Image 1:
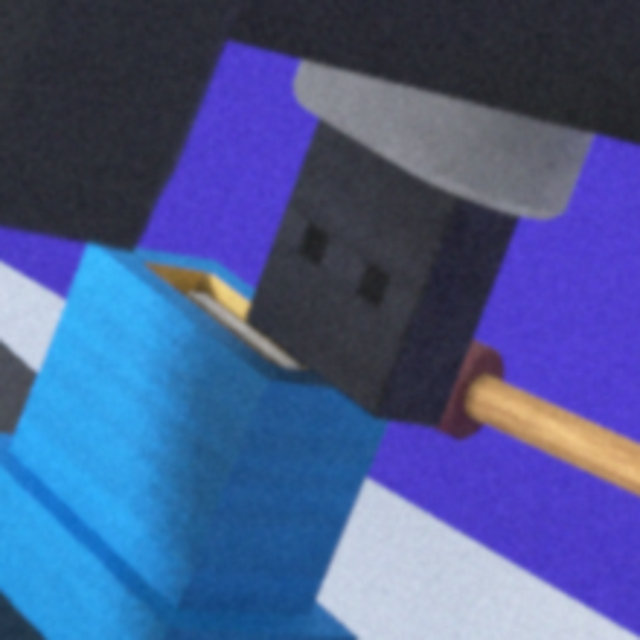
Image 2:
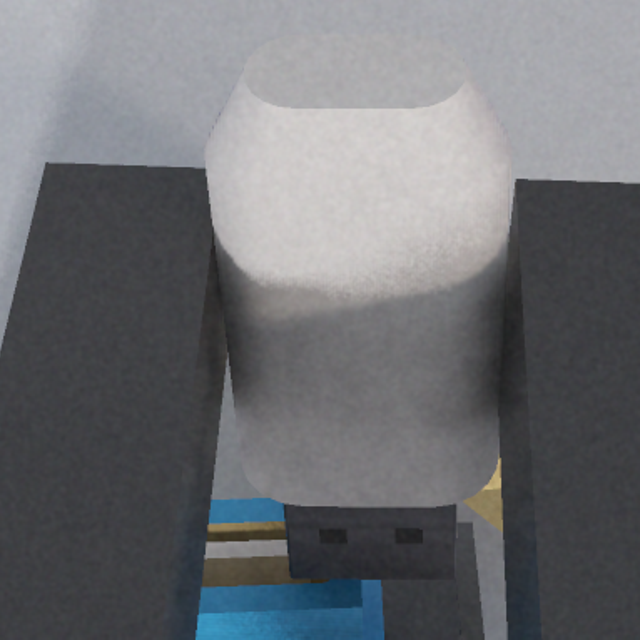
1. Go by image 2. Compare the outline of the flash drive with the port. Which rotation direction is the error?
Clockwise

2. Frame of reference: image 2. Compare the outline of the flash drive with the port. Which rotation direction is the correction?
Counterclockwise

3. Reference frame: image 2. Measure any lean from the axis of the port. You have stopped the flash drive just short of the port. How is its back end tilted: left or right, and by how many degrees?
Left, 2°

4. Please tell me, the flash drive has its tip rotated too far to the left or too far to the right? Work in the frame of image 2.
Too far to the right.

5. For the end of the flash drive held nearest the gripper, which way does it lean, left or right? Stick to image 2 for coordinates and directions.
left

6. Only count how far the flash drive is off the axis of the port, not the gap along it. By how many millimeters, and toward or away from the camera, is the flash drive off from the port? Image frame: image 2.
1 mm toward the camera.

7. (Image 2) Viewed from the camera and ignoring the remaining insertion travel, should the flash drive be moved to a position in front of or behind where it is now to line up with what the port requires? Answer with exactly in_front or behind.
behind

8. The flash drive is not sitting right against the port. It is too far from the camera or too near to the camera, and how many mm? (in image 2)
Too near to the camera, by 1 mm.

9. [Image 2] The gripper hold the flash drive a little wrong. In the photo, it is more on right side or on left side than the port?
Right side

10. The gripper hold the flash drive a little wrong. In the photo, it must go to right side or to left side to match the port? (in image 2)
Left side

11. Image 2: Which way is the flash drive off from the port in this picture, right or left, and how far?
Right, 9 mm
